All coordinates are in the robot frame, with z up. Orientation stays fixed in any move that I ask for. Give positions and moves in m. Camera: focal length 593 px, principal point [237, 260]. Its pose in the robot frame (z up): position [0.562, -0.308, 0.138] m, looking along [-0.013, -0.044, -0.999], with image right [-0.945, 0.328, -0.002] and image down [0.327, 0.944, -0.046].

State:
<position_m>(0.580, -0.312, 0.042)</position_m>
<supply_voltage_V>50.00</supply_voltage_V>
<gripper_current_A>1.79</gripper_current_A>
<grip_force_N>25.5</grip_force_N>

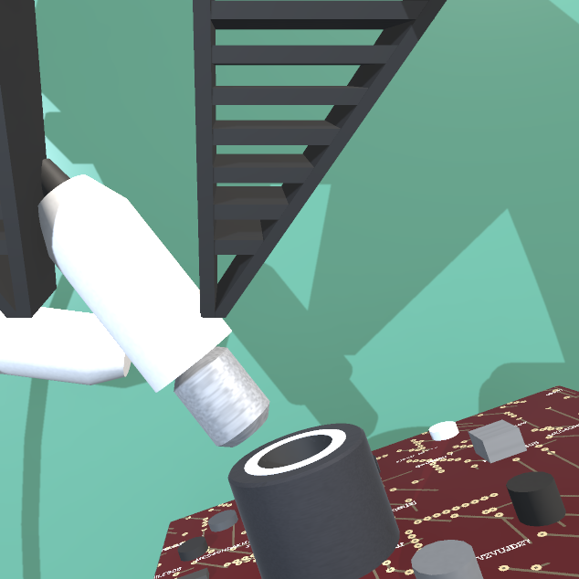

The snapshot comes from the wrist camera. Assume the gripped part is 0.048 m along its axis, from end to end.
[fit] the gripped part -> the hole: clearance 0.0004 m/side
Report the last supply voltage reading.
50.00 V

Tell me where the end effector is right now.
(0.580, -0.312, 0.042)
